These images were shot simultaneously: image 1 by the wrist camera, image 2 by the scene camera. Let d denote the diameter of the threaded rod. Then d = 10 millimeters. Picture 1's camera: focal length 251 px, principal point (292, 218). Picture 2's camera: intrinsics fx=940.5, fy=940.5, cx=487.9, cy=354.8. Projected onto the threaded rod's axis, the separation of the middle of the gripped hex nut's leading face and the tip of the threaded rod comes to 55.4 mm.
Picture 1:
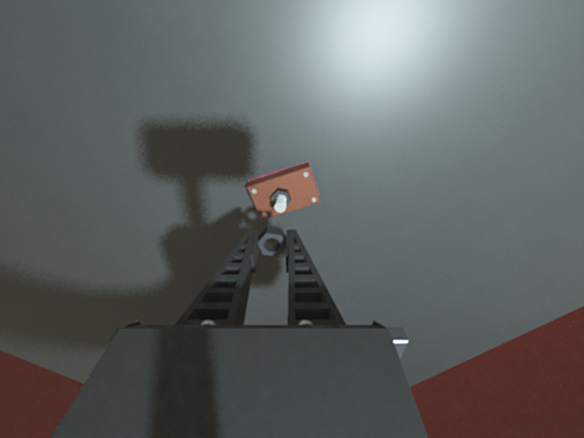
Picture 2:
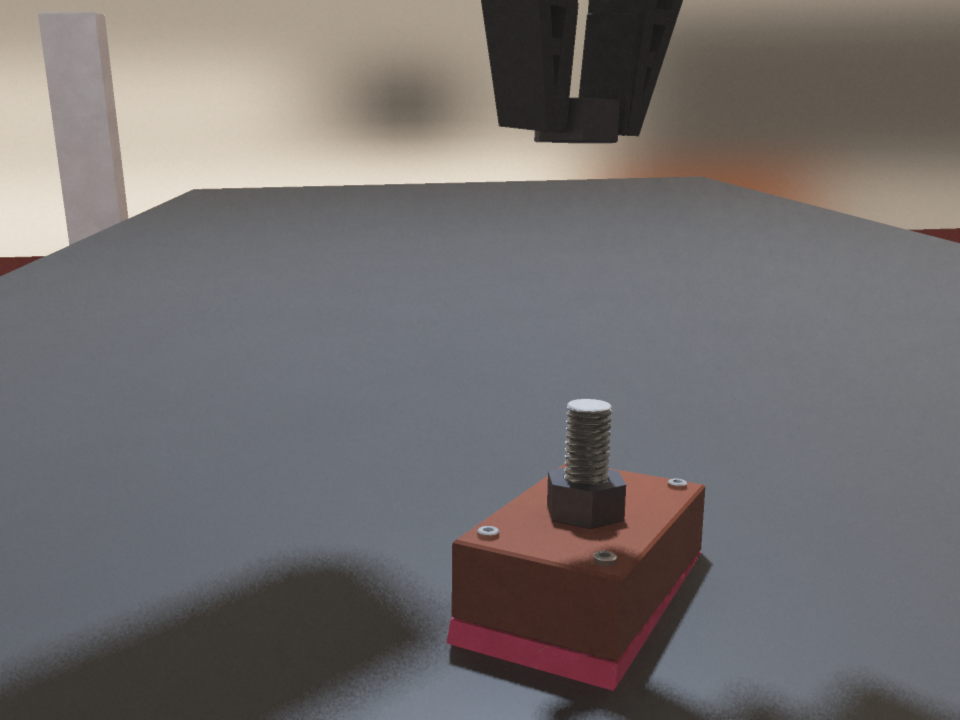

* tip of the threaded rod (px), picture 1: (280, 207)
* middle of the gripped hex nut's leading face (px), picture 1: (273, 237)
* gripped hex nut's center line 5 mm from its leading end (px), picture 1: (272, 242)
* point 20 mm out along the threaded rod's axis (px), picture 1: (279, 218)
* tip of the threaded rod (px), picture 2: (589, 404)
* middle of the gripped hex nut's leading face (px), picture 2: (575, 142)
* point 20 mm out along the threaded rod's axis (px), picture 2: (593, 313)
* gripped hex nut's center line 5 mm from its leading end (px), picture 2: (575, 117)
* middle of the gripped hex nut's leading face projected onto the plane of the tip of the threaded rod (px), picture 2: (565, 401)
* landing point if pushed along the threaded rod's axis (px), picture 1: (277, 202)

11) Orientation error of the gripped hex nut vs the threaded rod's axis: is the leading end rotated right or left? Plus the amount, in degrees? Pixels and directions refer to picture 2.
0°

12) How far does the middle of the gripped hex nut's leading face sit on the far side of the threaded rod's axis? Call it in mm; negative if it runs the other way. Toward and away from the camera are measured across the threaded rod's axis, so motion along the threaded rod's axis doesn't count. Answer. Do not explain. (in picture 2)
+1

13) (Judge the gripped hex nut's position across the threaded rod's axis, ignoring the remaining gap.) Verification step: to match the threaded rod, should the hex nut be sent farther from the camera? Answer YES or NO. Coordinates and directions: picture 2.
NO

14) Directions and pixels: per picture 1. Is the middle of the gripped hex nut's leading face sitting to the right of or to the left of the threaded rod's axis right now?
left

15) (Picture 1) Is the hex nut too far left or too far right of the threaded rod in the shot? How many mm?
Left, 3 mm
